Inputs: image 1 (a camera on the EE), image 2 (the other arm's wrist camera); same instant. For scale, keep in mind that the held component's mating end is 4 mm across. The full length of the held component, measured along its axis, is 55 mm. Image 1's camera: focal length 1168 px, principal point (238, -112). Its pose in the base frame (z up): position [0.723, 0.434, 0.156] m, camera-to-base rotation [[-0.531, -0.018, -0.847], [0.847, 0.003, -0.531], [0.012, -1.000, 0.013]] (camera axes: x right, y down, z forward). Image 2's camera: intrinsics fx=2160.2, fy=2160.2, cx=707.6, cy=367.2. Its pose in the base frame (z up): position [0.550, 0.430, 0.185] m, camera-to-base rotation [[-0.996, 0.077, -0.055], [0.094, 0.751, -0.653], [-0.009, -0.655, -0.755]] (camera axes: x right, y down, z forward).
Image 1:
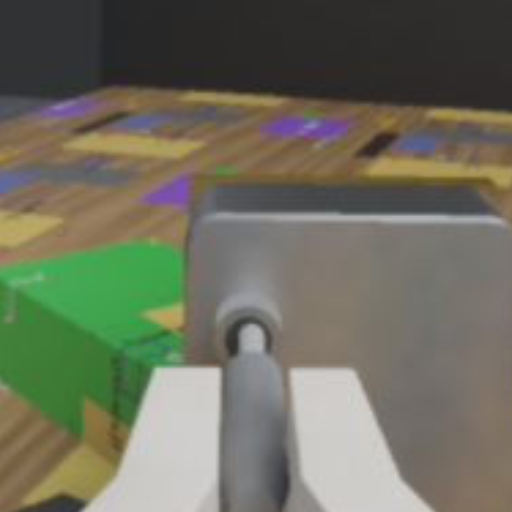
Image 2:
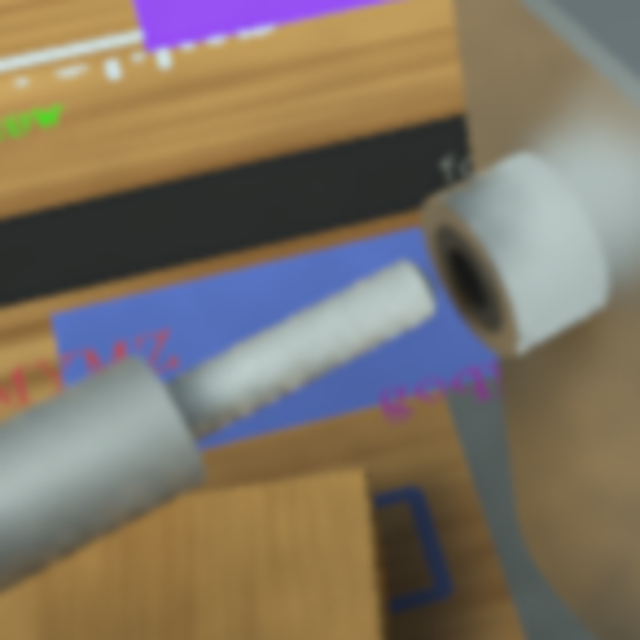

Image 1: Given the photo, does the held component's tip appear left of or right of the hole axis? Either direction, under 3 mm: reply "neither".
neither
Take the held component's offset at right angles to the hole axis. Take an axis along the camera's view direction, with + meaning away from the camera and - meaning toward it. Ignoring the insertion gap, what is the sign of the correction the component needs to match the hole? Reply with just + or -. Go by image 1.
+
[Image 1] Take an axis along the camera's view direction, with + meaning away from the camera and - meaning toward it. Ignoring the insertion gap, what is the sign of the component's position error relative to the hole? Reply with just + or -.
-
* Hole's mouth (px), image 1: (248, 340)
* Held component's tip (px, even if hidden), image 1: (251, 335)
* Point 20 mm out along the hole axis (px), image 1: (249, 391)
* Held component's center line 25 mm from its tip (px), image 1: (252, 401)
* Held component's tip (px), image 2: (424, 284)
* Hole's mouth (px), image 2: (469, 279)
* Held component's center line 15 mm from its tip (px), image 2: (212, 395)
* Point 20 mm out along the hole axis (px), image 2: (192, 426)
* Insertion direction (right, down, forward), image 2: [0.79, -0.46, 0.39]
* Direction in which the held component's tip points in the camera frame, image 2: [0.80, -0.46, 0.39]
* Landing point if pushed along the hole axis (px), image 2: (470, 260)
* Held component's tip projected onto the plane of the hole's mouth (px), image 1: (251, 327)
